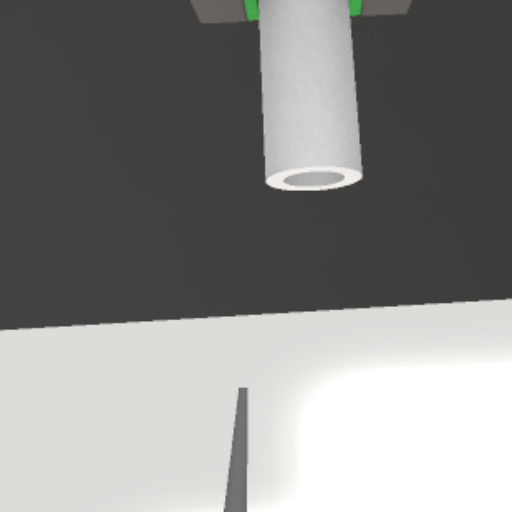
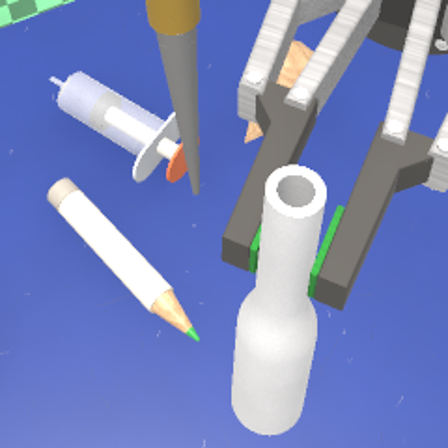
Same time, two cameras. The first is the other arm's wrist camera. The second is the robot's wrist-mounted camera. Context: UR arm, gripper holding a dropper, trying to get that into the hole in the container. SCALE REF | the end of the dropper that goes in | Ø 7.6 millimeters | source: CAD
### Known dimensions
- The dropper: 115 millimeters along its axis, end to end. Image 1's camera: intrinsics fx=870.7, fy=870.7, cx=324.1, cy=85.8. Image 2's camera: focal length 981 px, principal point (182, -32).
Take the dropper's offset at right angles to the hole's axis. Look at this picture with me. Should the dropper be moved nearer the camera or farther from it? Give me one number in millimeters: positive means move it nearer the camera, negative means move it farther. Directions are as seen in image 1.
+29.3 mm

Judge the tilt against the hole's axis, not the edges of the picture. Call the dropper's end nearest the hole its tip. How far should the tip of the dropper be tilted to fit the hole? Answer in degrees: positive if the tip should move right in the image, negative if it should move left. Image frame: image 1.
-5.5°

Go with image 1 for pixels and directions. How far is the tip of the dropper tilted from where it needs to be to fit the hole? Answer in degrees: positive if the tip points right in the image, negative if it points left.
+5.5°

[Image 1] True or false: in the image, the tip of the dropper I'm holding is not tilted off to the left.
True

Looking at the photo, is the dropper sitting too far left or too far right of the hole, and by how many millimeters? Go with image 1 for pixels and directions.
Too far left, 13.2 mm

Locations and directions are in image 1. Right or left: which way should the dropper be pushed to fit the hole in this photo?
It should be pushed to the right.

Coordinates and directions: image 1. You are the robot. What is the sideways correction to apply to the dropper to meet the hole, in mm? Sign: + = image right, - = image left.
+13.2 mm
